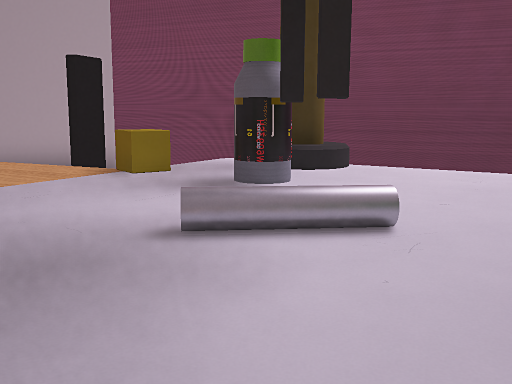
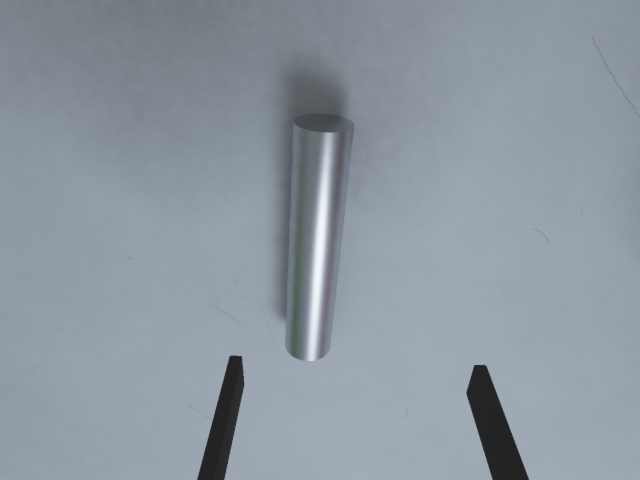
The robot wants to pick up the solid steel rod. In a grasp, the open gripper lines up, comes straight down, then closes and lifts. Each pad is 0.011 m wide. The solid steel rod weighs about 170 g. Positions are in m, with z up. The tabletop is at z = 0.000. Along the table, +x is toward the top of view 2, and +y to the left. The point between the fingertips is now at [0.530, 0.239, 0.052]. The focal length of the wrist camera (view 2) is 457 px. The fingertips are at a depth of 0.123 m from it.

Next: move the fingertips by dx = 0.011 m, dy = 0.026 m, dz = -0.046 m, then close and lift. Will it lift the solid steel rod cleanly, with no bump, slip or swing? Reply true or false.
true
